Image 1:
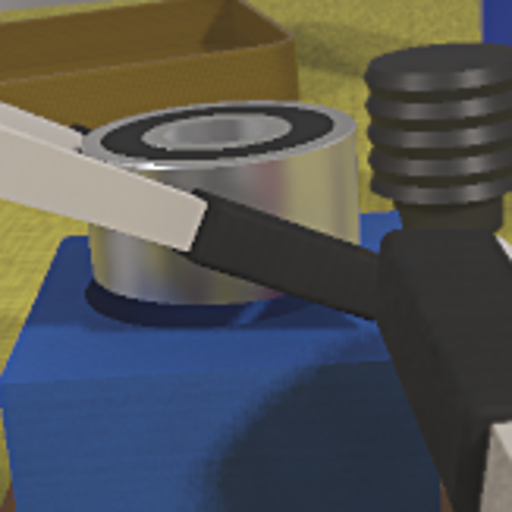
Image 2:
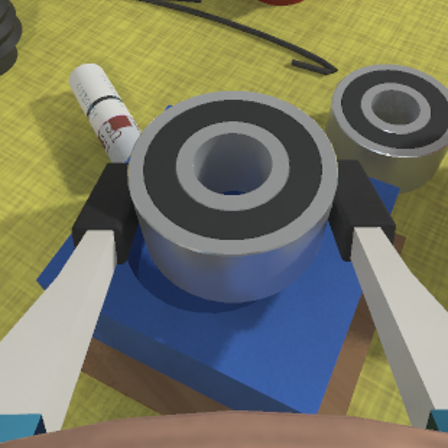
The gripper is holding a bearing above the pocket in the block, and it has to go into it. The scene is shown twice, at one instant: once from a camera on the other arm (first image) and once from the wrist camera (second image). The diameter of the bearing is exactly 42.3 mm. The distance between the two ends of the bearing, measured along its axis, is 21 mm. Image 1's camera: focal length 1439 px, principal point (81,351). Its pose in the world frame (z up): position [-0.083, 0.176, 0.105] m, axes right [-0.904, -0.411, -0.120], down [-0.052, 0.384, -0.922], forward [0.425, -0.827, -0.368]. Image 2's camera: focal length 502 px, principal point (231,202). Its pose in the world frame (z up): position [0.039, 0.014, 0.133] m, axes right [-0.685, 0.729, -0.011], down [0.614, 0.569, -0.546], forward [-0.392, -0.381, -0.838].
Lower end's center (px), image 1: (225,259)
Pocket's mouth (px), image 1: (213,280)
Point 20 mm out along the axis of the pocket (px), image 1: (203,161)
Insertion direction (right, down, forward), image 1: [0.12, 0.92, 0.37]
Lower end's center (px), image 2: (233,218)
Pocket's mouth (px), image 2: (211,229)
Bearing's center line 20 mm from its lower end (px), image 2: (232,165)
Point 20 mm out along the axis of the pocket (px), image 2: (207,182)
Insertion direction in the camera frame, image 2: [0.01, 0.55, 0.84]
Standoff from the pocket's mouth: 5.1 mm
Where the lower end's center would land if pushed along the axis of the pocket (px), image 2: (233,229)
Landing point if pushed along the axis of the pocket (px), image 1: (227,289)
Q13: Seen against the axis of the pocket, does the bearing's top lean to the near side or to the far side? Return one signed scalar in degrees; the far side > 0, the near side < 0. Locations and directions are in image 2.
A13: 1.4
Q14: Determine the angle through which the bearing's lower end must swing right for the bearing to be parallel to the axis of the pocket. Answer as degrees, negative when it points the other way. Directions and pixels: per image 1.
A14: 1.2
